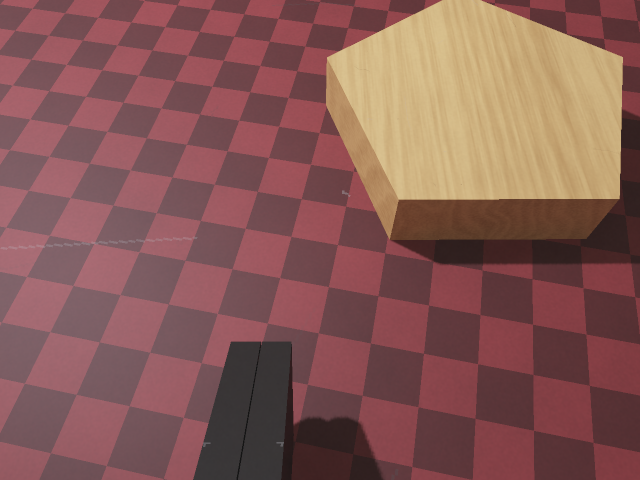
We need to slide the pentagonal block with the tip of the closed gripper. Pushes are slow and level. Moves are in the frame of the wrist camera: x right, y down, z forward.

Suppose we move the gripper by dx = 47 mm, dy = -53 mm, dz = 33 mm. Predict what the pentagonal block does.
It slides along with almost no turn.

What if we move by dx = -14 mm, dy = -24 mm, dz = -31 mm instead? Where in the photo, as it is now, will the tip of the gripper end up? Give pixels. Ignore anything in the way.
(136, 273)

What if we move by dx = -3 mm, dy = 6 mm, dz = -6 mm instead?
(243, 429)
